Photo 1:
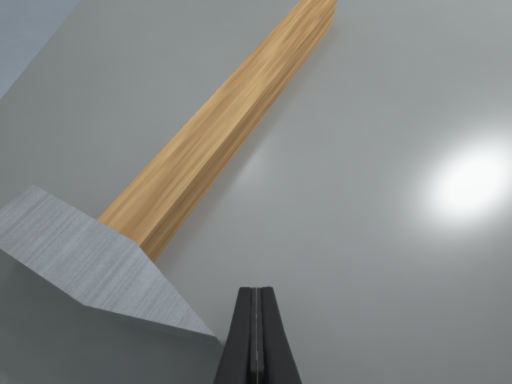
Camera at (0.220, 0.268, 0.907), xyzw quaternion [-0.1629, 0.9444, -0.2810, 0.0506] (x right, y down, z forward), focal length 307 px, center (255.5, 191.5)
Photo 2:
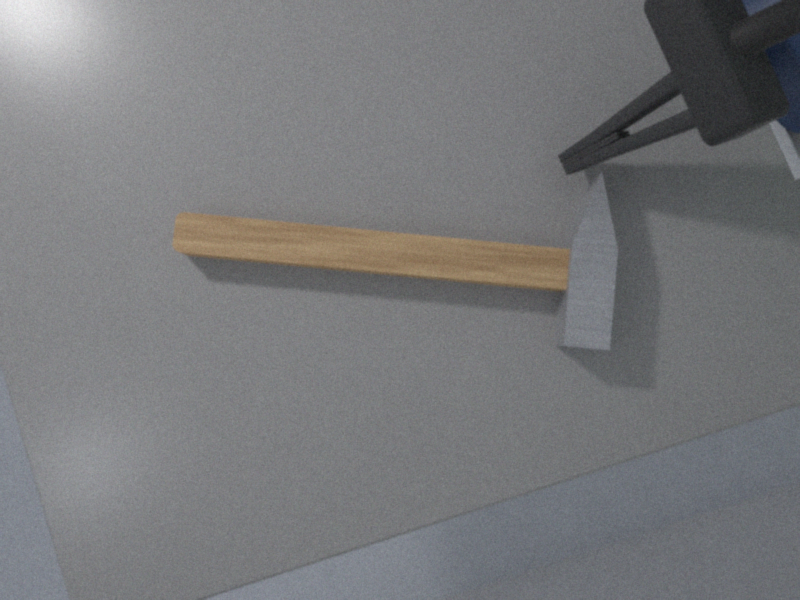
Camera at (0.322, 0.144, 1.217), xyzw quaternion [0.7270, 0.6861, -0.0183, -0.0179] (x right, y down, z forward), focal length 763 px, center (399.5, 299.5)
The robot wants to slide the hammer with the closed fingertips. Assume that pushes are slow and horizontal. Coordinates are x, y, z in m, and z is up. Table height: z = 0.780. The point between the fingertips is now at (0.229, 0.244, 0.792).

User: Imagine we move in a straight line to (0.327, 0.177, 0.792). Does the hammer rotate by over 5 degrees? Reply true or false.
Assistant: true

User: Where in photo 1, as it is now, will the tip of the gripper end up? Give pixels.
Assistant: (123, 119)

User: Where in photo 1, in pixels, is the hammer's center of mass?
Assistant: (122, 231)

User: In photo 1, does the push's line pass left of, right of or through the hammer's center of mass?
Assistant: Right of it

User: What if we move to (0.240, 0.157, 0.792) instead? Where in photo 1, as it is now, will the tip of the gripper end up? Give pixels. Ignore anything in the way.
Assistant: (294, 133)

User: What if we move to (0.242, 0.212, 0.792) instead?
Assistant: (252, 222)
